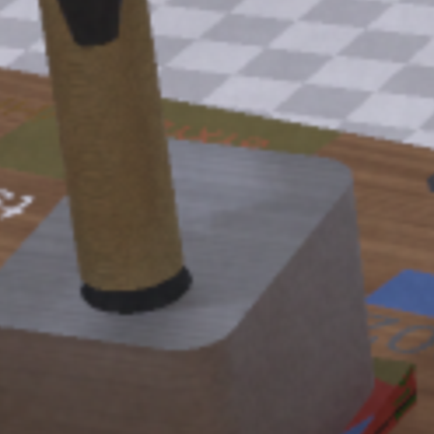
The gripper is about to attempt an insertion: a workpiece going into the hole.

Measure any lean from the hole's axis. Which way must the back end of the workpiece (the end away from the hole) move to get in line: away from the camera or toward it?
Toward it
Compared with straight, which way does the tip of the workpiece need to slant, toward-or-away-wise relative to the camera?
Away from the camera
